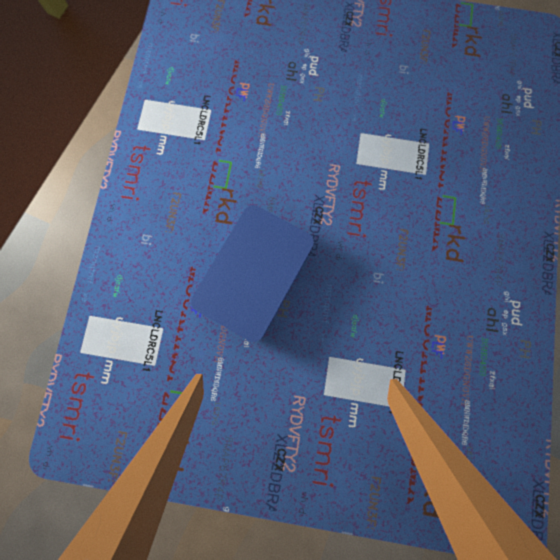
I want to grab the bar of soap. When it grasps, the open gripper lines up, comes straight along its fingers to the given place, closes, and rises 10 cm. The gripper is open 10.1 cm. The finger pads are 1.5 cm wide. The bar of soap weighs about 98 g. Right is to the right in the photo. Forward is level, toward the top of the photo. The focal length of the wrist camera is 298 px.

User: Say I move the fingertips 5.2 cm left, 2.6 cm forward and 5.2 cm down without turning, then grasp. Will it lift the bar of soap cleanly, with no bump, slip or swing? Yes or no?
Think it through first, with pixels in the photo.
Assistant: Open fingertips: [152, 332] and [290, 336]
Their height above the table: 1.1 cm
Way in: clear.
The fingers overlap it by 1.4 cm from their tips.
They only catch its edge, so the first finger pushes it aside.
Answer: No

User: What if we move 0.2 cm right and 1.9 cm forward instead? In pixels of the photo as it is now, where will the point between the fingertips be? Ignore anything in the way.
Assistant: [298, 351]

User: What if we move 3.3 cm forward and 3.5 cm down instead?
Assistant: [292, 325]

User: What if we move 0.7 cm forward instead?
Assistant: [295, 373]

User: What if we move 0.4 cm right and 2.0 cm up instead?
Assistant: [306, 395]
